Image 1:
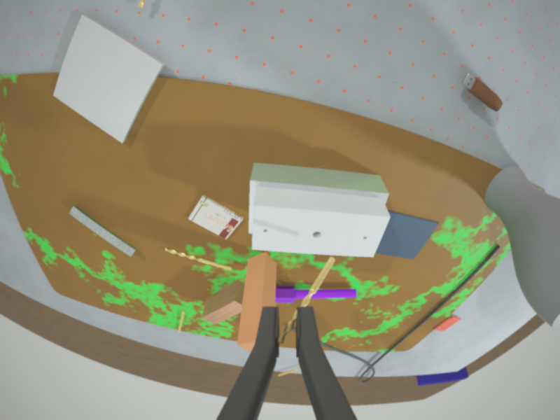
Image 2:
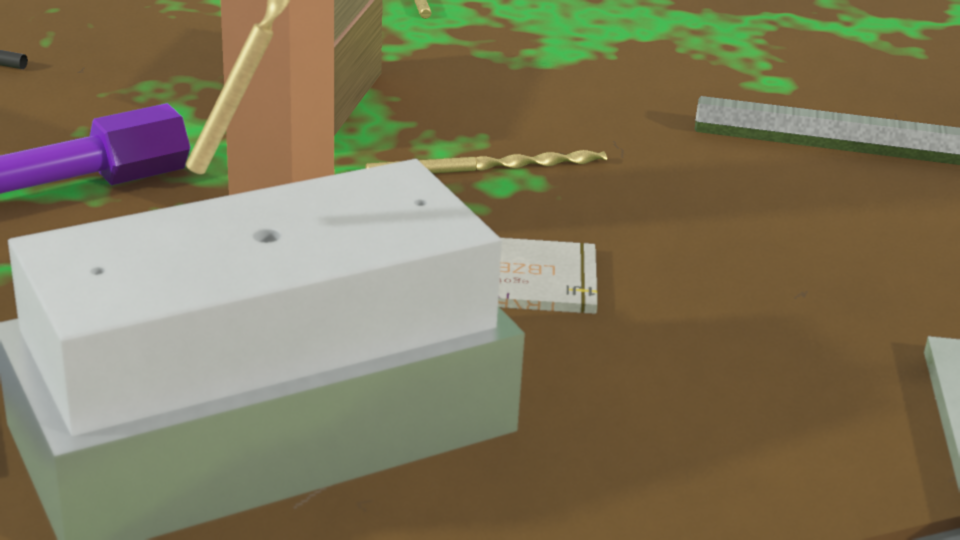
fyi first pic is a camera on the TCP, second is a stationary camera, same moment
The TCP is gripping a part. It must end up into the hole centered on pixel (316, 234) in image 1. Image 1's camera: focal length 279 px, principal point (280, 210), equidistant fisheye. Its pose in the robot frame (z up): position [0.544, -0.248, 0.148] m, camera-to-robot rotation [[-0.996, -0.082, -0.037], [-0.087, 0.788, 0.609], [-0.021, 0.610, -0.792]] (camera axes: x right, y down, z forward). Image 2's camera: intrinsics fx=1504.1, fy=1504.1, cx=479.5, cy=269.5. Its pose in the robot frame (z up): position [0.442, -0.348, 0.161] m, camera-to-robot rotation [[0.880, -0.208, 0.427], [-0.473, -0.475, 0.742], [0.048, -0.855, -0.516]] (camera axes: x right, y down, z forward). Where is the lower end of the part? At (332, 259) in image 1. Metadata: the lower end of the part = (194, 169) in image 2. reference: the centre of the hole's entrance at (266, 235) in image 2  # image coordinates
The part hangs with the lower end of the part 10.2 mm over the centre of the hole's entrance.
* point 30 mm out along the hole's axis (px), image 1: (321, 278)
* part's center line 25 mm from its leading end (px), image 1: (312, 290)
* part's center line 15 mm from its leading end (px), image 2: (235, 87)
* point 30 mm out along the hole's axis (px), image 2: (261, 63)
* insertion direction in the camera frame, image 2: [-0.05, 0.86, 0.52]
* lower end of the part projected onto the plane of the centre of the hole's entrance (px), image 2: (197, 225)
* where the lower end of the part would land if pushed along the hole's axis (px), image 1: (330, 245)
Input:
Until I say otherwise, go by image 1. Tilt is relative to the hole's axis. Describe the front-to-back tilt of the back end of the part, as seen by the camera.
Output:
Leaning toward the camera
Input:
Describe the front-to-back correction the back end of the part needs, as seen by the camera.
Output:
Leaning away from the camera
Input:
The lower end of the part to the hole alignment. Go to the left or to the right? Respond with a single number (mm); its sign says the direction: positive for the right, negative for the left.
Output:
-6.6
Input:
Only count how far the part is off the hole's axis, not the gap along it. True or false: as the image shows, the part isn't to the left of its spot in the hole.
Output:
True
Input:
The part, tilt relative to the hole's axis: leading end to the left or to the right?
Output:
right
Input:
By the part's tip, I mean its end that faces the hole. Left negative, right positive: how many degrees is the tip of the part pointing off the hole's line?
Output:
27°
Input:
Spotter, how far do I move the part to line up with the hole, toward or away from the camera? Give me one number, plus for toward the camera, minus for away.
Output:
+9.7 mm
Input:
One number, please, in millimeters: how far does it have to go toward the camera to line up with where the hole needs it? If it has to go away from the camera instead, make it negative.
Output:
+9.7 mm
